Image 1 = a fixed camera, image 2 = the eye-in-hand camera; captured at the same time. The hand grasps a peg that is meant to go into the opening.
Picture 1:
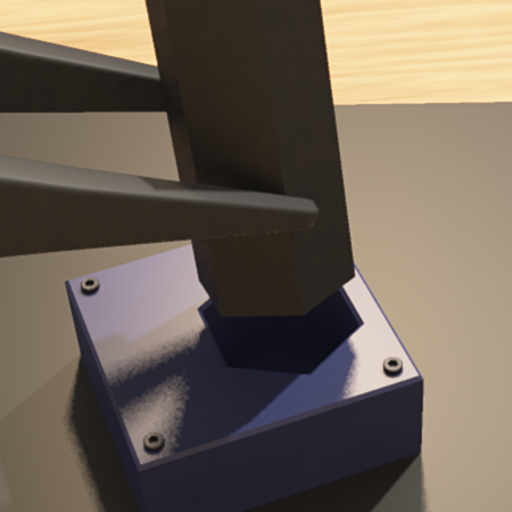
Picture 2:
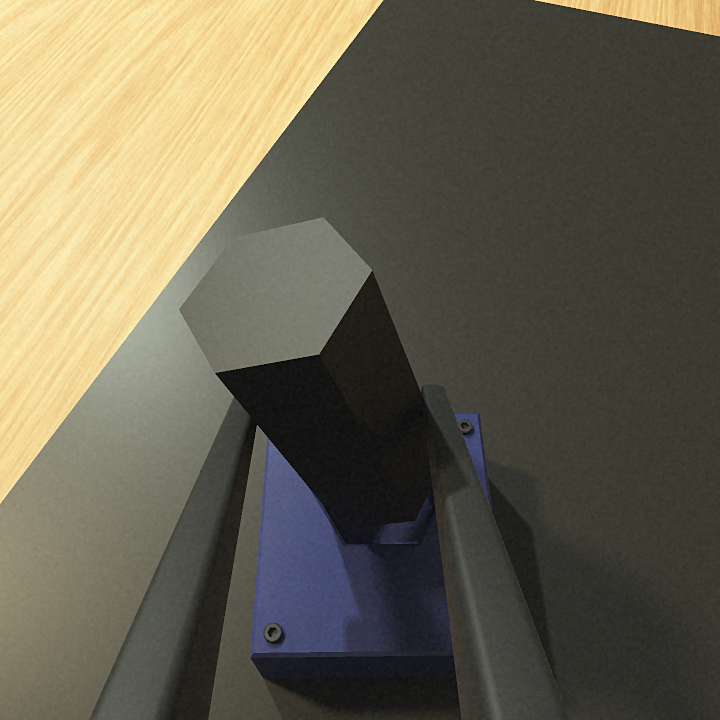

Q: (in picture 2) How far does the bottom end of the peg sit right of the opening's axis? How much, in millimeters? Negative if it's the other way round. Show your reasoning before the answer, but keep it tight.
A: Leading end at (377, 466), opening at (380, 485)
Gap along the axis ≈ 11.9 mm
Pushed straight in, it lands at (376, 485)
Its miss has a component of 3.8 px left
Scale that way ≈ 3.48 px/mm
Offset = 3.8 / 3.48 = 1.1 mm
Answer: -1.1

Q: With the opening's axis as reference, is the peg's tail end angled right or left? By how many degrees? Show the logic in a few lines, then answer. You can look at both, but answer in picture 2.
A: Leading end at (377, 466)
50 mm back along its center line: (317, 366)
If it were straight, that would be at (381, 362)
The difference has a component of 63.4 px left
At about 4.66 px/mm, that's 63.4 / 4.66 = 13.6 mm
Its tail end leans asin(13.6 / 50) = 16° that way, so its leading end points right
Answer: Left, 16 degrees
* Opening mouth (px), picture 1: (279, 316)
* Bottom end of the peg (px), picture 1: (276, 278)
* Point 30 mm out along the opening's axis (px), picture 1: (273, 225)
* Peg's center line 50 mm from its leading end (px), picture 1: (244, 82)
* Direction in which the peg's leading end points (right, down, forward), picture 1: [0.15, 0.84, 0.53]
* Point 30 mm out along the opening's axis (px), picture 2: (382, 435)
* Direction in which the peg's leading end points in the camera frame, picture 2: [0.28, 0.56, 0.78]
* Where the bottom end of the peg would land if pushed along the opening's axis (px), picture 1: (278, 313)

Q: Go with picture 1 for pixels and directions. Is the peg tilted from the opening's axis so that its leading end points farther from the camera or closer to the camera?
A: Closer

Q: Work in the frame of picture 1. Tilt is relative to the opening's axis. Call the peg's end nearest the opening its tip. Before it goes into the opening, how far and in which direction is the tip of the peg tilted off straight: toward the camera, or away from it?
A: 15° toward the camera

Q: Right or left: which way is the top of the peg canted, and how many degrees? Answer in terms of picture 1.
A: Left, 4 degrees

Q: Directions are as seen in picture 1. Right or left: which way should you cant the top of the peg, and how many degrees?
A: Right, 4 degrees
